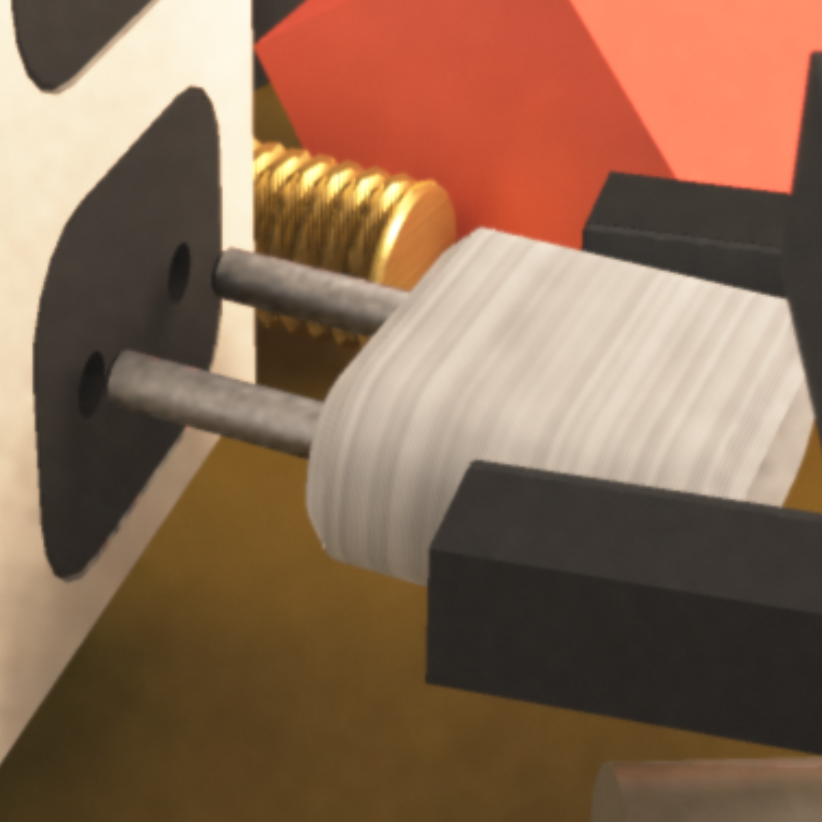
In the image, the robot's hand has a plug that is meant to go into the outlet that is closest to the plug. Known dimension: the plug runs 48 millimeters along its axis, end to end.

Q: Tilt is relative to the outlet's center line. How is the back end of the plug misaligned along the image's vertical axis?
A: Tilted down
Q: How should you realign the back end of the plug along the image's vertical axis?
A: Tilt it up
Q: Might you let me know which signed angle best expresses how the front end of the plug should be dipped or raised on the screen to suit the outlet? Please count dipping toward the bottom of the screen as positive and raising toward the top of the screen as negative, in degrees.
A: +5°
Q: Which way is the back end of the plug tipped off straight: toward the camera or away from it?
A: The back end is tipped toward the camera.
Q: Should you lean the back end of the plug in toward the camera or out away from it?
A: away
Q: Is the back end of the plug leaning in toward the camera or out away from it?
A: toward
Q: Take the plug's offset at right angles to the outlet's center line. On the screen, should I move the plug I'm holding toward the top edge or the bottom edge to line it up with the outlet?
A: bottom
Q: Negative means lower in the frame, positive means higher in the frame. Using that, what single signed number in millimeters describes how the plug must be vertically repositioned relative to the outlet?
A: -1 mm
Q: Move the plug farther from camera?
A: Yes
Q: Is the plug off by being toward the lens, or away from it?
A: Toward the lens, 4 mm.
